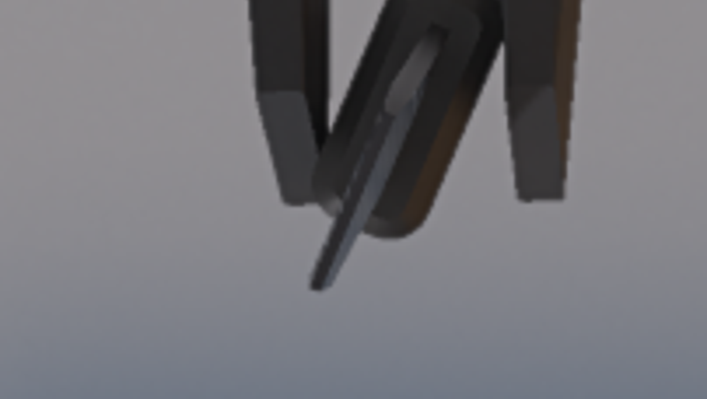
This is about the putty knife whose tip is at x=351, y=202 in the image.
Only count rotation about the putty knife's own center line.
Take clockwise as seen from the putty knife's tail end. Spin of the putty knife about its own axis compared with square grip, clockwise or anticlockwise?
Anticlockwise
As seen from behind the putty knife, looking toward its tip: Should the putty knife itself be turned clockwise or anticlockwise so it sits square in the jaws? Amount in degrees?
25 deg clockwise
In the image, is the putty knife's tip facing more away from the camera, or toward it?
Toward
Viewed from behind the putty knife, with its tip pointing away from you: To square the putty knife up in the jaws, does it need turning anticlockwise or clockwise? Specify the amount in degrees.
25 deg clockwise
